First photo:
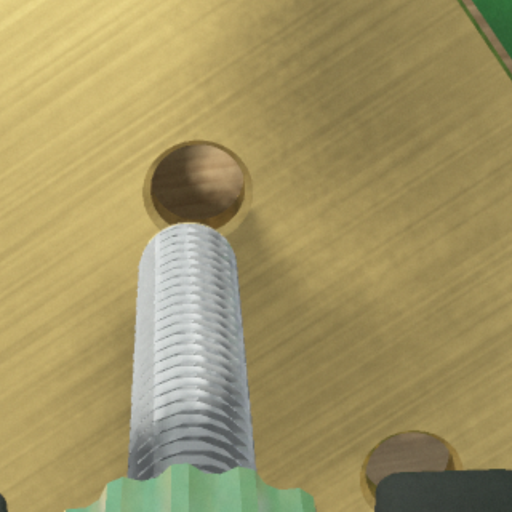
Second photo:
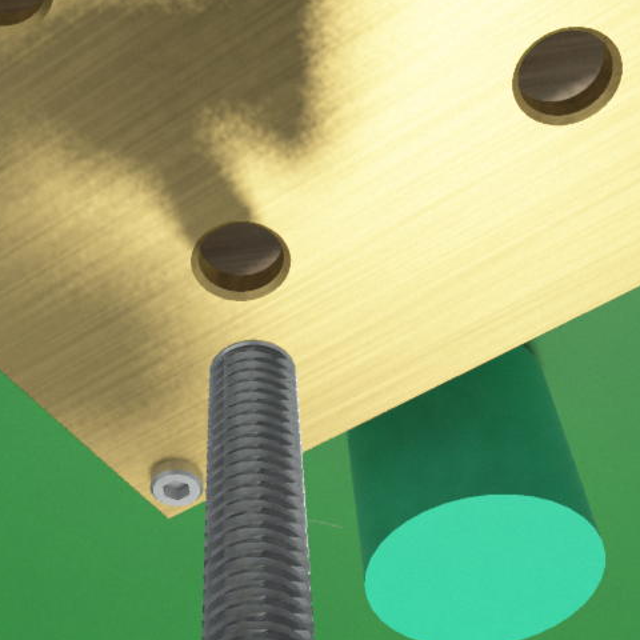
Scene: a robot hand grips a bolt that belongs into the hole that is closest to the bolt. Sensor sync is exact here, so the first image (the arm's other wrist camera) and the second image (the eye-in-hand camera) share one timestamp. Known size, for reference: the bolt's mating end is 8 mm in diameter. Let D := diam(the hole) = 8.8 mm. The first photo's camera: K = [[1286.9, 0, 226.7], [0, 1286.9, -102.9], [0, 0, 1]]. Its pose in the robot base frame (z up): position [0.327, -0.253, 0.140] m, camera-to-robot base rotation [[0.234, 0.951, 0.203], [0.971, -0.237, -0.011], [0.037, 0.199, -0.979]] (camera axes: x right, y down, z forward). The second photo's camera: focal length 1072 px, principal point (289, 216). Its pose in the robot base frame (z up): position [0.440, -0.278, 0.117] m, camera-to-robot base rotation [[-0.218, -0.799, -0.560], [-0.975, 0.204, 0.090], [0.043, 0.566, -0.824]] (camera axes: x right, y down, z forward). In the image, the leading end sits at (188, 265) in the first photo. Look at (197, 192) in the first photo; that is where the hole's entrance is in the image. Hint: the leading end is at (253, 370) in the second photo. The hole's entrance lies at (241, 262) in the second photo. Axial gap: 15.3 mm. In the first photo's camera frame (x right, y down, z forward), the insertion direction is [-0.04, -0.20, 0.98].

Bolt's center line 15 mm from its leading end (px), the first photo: (190, 372)
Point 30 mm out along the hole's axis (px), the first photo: (204, 376)
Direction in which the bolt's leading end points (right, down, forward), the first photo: [-0.04, -0.21, 0.98]
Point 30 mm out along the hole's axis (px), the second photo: (243, 493)
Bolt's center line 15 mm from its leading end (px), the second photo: (255, 500)
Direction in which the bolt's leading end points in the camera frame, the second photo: [-0.04, -0.56, 0.83]
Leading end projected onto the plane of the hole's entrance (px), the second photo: (250, 267)
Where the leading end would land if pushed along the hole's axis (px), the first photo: (187, 185)

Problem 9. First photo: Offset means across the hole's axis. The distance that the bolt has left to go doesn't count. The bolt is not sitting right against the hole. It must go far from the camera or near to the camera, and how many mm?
Far from the camera, by 1 mm.

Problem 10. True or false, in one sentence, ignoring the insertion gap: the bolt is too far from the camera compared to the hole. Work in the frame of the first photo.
False, it is not too far from the camera.
